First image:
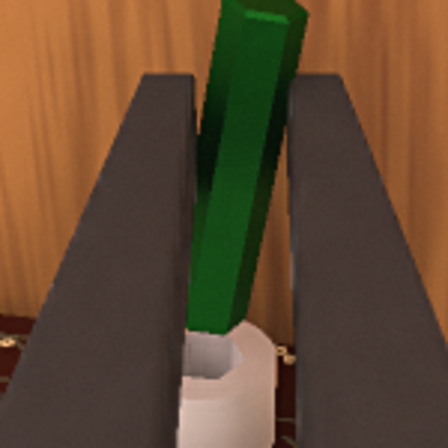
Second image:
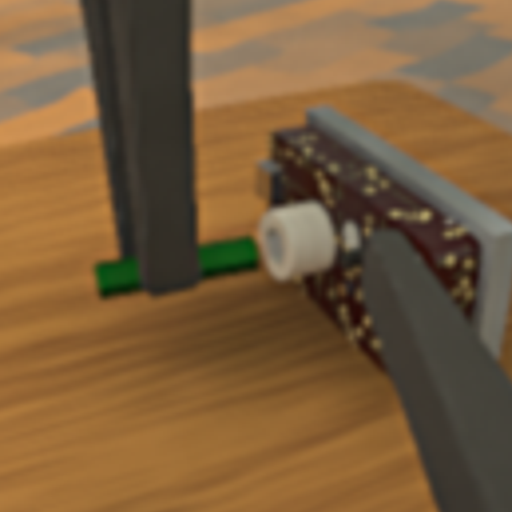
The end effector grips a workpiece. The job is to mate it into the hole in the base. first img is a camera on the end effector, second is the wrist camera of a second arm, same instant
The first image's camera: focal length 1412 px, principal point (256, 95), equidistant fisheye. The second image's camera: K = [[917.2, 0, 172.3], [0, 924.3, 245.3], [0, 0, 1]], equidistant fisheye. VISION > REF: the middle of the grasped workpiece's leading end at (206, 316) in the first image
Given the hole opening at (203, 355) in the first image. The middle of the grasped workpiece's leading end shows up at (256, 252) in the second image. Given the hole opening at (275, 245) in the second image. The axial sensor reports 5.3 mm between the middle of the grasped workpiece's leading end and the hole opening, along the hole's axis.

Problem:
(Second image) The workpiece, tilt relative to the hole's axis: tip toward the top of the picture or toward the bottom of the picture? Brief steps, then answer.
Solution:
Tip at (256, 252)
30 mm back along its center line: (142, 273)
If it were straight, that would be at (147, 276)
The difference has a component of 4.5 px toward the top of the picture
At about 4.02 px/mm, that's 4.5 / 4.02 = 1.1 mm
Its tail end leans asin(1.1 / 30) = 2° that way, so its tip points toward the bottom of the picture
Final answer: down
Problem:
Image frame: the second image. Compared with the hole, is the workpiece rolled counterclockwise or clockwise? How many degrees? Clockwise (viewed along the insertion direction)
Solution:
counterclockwise, 9°
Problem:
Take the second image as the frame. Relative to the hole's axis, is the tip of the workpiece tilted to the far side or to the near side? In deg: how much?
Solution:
near side, 10°
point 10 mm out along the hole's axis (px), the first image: (201, 289)
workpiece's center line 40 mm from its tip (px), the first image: (263, 17)
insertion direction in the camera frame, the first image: [0.00, 0.90, 0.44]
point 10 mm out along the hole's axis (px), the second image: (240, 253)
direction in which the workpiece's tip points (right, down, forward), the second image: [0.97, -0.17, 0.14]
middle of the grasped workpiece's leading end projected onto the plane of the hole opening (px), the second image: (274, 248)
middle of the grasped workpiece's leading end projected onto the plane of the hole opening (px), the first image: (207, 351)
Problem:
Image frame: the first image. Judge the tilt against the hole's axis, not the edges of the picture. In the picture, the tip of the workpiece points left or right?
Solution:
left
